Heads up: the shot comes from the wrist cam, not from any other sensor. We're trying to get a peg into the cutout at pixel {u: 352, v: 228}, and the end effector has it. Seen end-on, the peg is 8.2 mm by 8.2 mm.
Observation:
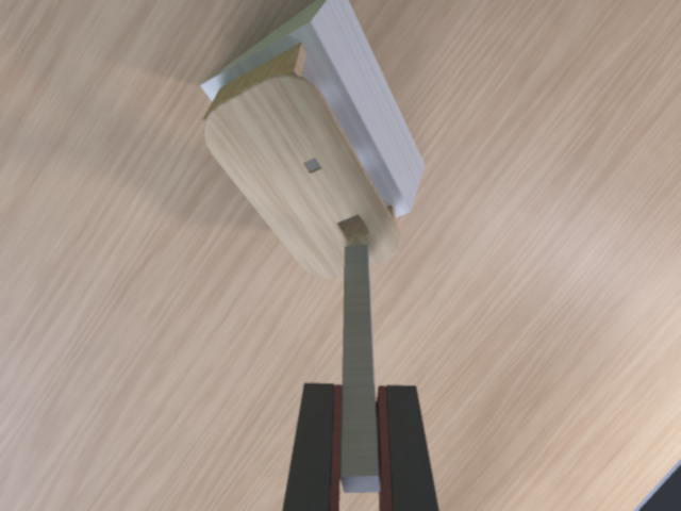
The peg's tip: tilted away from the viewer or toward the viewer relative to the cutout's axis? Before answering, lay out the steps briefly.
Tip at (357, 254)
50 mm back along its center line: (359, 378)
If it were straight, that would be at (357, 381)
The difference has a component of 2.9 px toward the viewer
At about 2.12 px/mm, that's 2.9 / 2.12 = 1.4 mm
Its rear end leans asin(1.4 / 50) = 2° that way, so its tip points away from the viewer
So: away
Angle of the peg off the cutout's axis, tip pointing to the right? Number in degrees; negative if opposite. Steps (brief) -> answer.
Tip at (357, 254)
50 mm back along its center line: (359, 378)
If it were straight, that would be at (357, 381)
The difference has a component of 1.7 px to the right
At about 3.78 px/mm, that's 1.7 / 3.78 = 0.4 mm
Its rear end leans asin(0.4 / 50) = 0° that way
So: 0
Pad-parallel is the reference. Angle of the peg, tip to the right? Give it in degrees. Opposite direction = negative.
0
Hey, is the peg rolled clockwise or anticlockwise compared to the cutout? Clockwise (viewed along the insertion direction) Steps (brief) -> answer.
Across its tip, its midline runs from (345, 255) to (369, 253)
Matched to the cutout, that would run from (346, 258) to (367, 250)
So it's rolled about 22° clockwise
So: clockwise
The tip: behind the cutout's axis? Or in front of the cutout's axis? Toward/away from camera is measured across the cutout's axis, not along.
behind
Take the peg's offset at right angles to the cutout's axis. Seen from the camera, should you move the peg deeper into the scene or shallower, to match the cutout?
Shallower
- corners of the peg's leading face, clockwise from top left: (344, 246), (368, 244), (369, 262), (346, 264)
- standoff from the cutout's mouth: 2.1 mm
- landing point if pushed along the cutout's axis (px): (357, 250)
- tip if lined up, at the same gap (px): (352, 232)
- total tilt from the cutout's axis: 2 deg
